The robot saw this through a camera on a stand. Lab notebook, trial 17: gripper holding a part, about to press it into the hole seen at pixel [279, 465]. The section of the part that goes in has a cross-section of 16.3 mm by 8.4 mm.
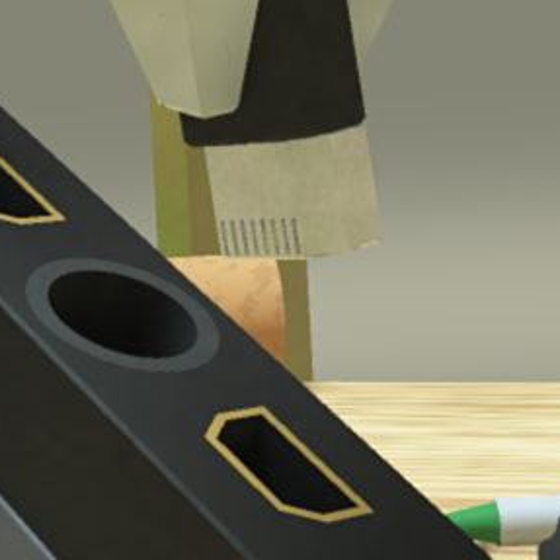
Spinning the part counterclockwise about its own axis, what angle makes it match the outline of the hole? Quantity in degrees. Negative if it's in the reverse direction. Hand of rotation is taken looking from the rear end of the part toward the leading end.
-3.8
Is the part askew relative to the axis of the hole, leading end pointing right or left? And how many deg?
29.5° right
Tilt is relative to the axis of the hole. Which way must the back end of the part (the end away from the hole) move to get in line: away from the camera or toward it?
Toward it
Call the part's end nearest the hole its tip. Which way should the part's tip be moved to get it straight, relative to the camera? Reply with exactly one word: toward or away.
away
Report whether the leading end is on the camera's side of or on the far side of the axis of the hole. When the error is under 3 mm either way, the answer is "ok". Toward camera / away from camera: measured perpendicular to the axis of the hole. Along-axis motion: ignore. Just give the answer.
Camera's side
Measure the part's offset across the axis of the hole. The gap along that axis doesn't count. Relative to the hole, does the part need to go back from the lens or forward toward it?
Back from the lens, 11 mm.
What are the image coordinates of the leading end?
[293, 251]
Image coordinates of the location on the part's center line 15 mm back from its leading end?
[268, 100]
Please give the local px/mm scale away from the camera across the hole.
4.8
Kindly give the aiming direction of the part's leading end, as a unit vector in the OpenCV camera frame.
[0.16, 0.98, 0.05]
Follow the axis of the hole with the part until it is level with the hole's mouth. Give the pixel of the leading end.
[202, 493]
